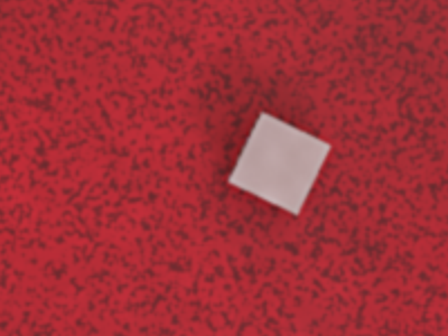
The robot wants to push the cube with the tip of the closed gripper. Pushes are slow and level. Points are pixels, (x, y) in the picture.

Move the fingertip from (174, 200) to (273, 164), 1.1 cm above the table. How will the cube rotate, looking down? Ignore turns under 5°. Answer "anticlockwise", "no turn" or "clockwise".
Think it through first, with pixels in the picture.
In the picture, it goes mostly right.
The center of mass is at (277, 163).
The push's line passes through the center of mass.
Pushing right, through the center of mass, slides it with almost no turn.
Answer: no turn
